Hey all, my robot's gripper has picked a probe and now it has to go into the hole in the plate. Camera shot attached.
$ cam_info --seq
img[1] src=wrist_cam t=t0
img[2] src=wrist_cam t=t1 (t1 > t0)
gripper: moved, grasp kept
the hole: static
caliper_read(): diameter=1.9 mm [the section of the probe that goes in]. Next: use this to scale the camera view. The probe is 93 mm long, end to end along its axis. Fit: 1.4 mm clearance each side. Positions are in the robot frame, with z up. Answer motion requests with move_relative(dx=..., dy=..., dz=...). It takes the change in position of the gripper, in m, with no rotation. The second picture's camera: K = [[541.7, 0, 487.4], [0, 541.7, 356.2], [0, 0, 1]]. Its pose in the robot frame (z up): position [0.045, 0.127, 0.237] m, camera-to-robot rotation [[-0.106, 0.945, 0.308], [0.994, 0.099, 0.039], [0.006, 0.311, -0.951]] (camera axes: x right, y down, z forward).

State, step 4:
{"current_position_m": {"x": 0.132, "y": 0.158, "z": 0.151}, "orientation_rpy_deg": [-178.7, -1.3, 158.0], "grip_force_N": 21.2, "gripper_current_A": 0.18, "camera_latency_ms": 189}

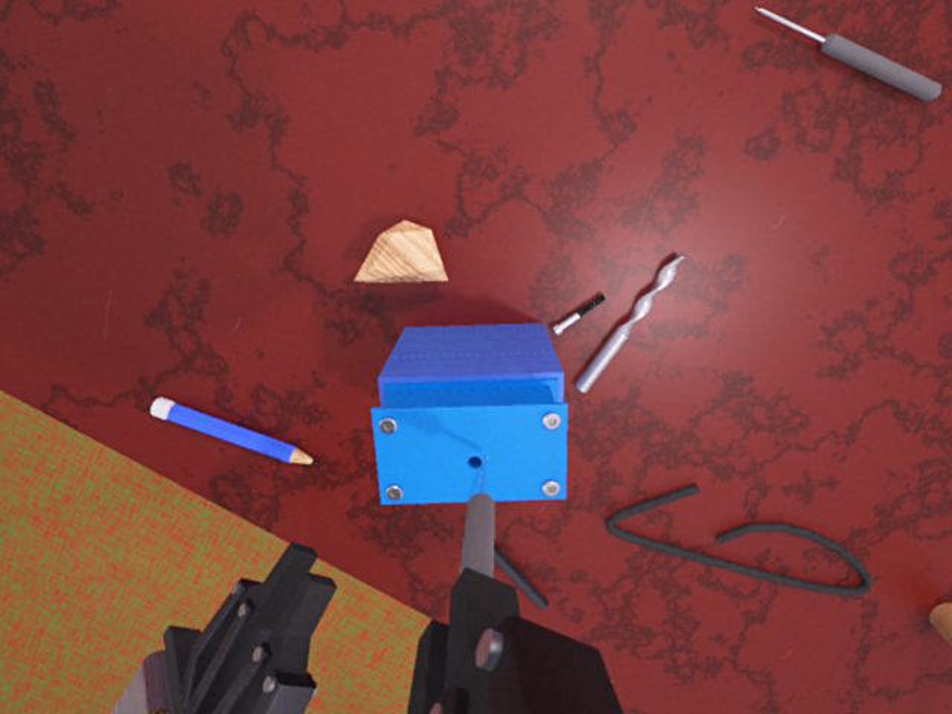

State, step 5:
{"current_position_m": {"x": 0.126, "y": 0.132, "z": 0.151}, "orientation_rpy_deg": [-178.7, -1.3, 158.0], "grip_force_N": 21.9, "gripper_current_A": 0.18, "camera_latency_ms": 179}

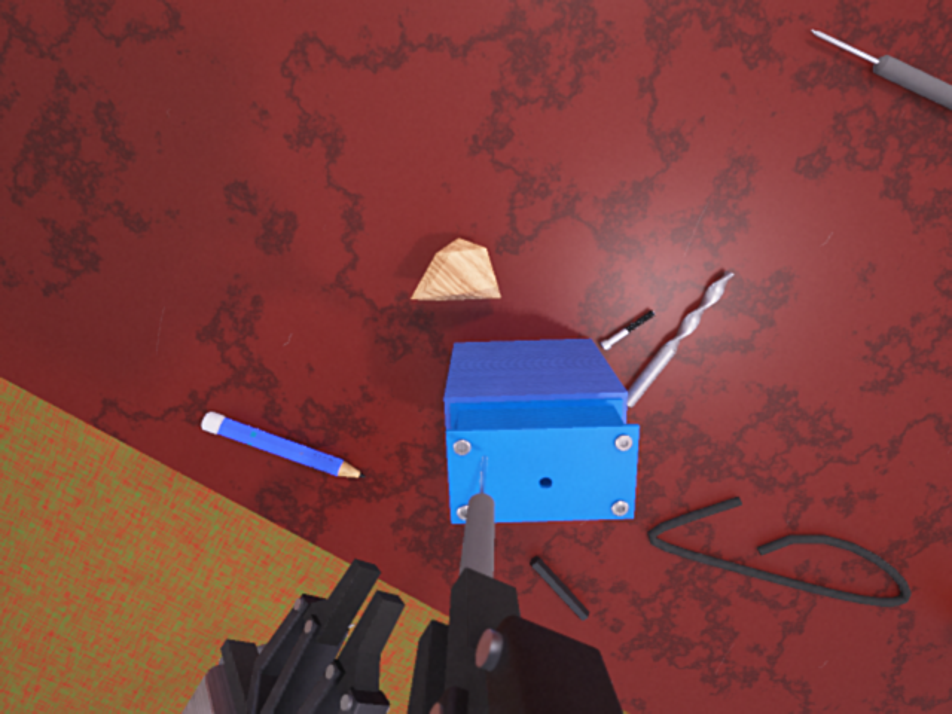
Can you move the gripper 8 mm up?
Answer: move_relative(dx=0.000, dy=0.000, dz=0.008)
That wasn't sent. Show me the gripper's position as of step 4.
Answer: {"x": 0.132, "y": 0.158, "z": 0.151}
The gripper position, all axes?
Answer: {"x": 0.126, "y": 0.132, "z": 0.151}
